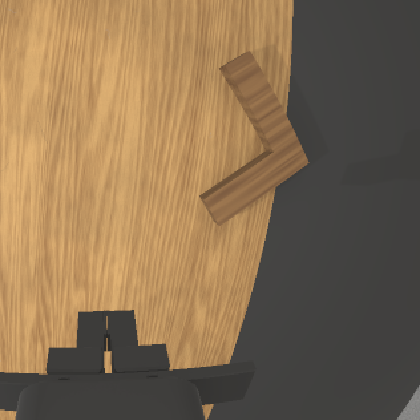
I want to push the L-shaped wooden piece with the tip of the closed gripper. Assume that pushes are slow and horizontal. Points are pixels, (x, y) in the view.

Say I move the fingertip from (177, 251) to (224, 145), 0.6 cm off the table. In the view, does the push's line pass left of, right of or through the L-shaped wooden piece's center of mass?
Left of it

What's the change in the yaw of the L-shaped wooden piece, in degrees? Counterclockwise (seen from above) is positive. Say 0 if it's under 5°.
-15
